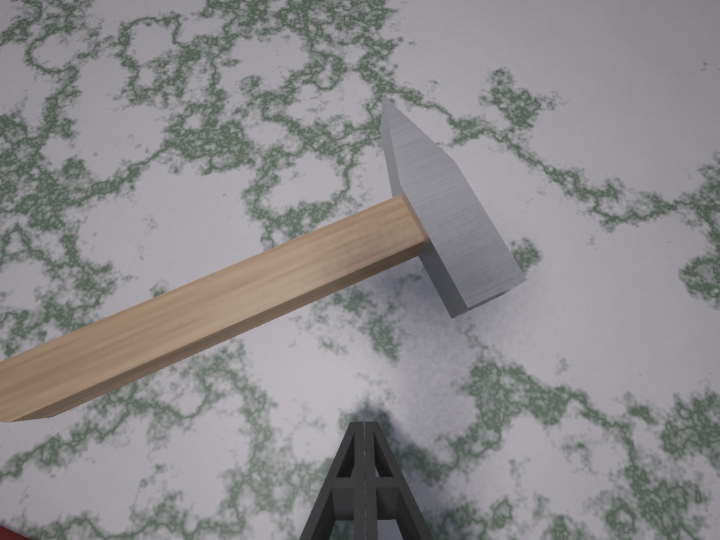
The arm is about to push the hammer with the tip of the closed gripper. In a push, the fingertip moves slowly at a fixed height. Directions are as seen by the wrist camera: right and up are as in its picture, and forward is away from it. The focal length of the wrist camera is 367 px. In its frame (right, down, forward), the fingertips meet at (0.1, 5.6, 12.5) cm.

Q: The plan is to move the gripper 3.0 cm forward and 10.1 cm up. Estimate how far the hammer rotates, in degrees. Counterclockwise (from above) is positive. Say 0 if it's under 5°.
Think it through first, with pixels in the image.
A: The push goes from (364, 436) to (364, 164).
In the image, it goes mostly up.
The center of mass is at (419, 227).
The push's line passes left of the center of mass.
Pushing up, left of the center of mass, turns it clockwise.
Answer: -53

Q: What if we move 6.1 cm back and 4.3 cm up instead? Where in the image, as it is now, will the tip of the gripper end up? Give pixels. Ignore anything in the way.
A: (368, 346)
